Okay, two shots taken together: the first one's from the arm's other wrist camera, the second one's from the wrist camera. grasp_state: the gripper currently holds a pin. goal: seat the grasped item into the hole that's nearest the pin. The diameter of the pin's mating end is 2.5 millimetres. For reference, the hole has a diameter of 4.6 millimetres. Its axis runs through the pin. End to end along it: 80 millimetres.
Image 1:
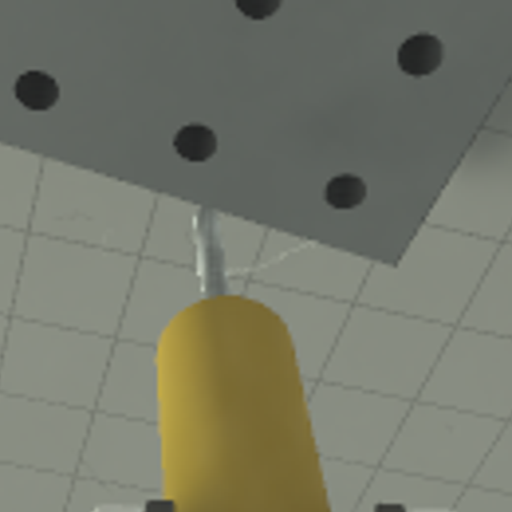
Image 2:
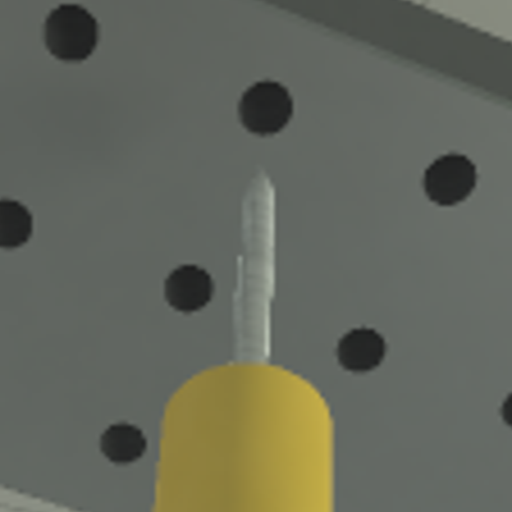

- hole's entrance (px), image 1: (195, 143)
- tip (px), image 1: (203, 204)
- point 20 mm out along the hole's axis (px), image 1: (192, 263)
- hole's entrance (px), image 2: (265, 108)
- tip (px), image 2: (260, 169)
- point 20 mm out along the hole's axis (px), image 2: (280, 203)
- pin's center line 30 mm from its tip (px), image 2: (246, 432)
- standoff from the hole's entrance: 11.6 mm
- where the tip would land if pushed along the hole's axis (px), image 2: (253, 117)
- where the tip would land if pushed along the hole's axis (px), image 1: (205, 137)

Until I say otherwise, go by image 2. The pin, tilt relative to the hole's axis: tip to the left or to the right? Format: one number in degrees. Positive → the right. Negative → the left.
6

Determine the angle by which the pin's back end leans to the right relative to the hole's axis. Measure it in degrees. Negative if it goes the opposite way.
-6

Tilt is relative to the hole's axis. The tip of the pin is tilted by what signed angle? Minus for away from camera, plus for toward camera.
+11°

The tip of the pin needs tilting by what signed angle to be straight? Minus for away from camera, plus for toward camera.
-11°

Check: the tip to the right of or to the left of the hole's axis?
left

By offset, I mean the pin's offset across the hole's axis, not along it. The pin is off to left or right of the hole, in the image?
Left
